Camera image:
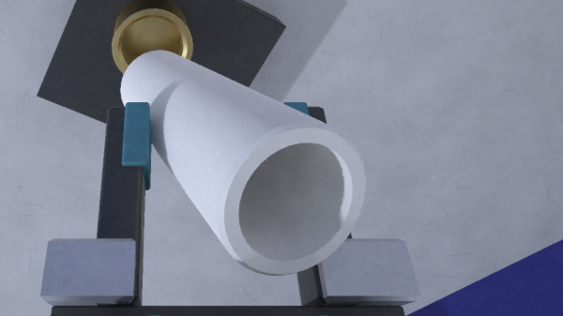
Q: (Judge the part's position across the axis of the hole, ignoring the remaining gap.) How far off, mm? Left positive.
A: -1.2 mm

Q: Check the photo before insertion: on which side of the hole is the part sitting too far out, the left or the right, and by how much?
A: The right, 1.2 mm

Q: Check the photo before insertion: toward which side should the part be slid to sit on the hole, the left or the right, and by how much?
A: The left, 1.2 mm

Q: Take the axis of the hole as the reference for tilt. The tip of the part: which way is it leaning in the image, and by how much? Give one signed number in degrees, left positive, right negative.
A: 13°

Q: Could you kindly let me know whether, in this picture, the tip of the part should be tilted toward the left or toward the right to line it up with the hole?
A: The tip should be tilted toward the right.

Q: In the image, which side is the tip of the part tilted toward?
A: Left

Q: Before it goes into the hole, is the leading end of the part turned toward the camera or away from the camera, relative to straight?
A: away

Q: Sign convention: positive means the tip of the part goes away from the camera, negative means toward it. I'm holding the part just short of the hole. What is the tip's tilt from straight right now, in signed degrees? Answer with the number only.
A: 11

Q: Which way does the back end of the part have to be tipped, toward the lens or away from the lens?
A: Away from the lens
